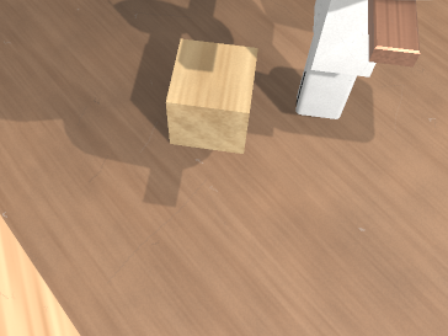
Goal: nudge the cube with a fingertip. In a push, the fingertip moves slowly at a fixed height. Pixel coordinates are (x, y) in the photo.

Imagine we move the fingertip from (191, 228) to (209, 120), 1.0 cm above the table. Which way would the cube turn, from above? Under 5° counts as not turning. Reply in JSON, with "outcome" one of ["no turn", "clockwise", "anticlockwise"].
{"outcome": "no turn"}
